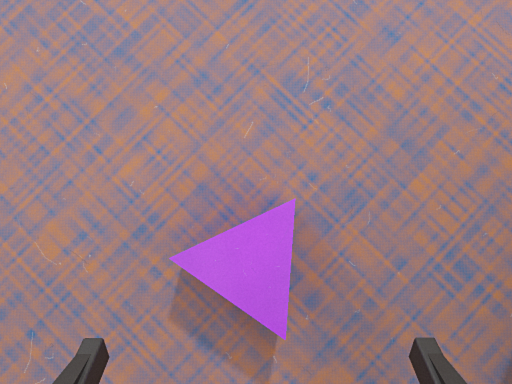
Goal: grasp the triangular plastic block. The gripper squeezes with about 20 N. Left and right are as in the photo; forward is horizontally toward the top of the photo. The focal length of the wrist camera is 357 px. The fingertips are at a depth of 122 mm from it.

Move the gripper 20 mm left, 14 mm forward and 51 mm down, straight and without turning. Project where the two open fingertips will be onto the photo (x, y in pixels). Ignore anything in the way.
[112, 281] and [324, 280]

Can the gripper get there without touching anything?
No
